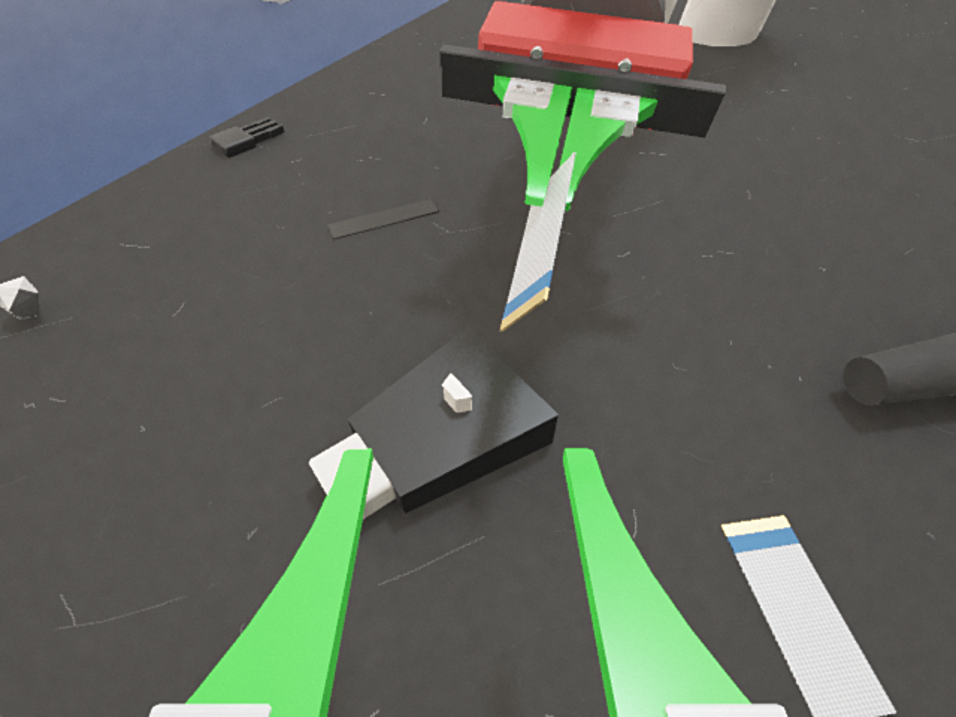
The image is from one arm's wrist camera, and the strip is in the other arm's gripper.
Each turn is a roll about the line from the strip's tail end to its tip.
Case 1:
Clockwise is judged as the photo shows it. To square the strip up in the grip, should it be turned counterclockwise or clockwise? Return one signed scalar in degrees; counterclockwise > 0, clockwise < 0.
28
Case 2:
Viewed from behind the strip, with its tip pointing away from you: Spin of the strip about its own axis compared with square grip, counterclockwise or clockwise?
counterclockwise
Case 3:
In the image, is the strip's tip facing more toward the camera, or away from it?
toward
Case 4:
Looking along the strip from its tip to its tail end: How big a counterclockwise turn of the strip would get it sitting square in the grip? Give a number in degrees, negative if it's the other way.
28
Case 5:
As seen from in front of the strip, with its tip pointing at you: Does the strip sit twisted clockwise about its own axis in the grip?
yes
